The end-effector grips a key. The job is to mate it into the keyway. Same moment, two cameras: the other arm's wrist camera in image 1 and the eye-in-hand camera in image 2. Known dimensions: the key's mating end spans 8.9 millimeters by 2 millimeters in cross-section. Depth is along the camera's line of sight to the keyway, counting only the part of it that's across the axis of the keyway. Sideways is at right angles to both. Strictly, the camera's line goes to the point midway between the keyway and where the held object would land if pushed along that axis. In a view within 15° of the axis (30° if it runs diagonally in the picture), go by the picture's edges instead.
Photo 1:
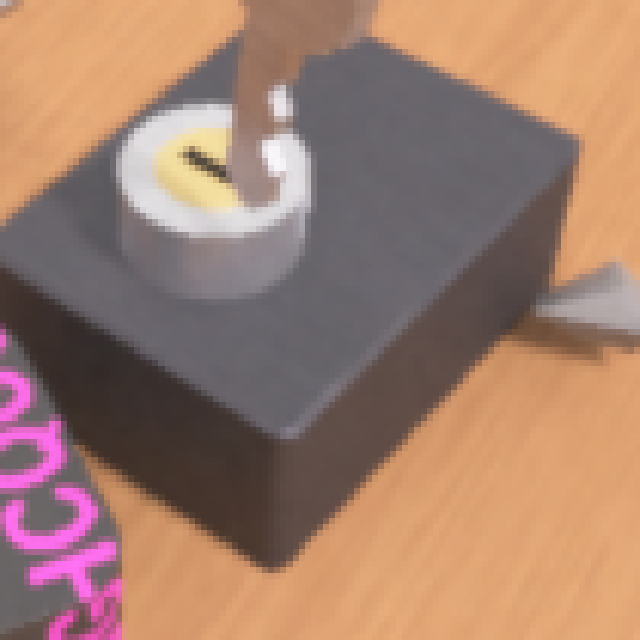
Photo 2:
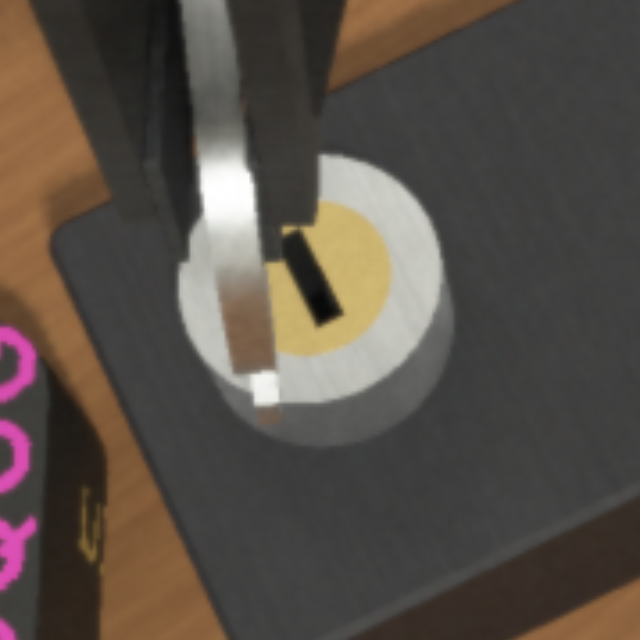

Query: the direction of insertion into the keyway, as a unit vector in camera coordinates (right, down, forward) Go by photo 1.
[0.05, 0.70, 0.71]
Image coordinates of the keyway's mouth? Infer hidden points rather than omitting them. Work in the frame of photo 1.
[213, 168]
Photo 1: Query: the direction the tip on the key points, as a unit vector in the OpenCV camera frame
[-0.03, 0.76, 0.65]
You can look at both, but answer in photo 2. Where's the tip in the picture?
[268, 394]
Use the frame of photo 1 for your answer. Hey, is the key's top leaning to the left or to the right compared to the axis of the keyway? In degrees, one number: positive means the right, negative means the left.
4
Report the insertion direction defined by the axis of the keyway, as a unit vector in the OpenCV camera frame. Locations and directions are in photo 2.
[0.12, 0.25, 0.96]
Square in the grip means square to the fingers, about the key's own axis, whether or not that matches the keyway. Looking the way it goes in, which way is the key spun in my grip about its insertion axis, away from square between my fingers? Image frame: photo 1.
Counterclockwise
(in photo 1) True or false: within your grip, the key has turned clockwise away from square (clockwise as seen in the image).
False
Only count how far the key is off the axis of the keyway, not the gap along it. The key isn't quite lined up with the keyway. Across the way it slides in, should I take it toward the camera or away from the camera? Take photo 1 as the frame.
away
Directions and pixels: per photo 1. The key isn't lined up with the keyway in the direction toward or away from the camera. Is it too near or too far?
Too near
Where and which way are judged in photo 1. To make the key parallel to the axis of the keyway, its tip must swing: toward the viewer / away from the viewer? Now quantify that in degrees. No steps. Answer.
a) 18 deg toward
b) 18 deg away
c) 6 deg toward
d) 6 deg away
d
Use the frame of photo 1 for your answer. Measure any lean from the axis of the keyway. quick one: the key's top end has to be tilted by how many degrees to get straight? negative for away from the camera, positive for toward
+6°
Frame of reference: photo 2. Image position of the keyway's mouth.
[309, 277]
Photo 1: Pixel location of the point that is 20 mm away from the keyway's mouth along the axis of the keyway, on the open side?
[219, 46]
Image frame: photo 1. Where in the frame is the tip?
[250, 203]
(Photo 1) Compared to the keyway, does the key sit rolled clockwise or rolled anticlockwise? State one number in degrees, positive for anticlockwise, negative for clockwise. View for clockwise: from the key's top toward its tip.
-18
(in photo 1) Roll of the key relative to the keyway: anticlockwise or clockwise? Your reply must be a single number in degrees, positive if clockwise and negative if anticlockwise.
18
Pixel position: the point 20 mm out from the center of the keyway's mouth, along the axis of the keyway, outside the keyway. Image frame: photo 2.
[269, 176]
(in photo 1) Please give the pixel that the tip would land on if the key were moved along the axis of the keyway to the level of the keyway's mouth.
[247, 243]
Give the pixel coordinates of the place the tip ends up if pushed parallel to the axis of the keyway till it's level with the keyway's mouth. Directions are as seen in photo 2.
[282, 421]
